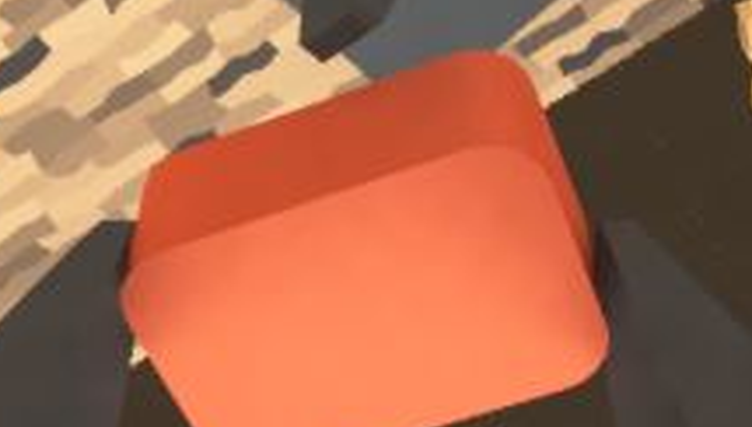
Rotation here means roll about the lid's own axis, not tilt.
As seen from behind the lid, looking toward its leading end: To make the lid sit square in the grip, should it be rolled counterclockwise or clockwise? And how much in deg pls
clockwise, 22 degrees
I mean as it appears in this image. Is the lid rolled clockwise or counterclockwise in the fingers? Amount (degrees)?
counterclockwise, 22 degrees
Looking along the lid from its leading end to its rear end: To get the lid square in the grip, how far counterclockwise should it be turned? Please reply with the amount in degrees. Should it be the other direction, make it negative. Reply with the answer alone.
22
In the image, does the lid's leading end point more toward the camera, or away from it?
away
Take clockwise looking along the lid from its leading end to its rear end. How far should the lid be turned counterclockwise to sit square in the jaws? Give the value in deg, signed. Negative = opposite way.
22
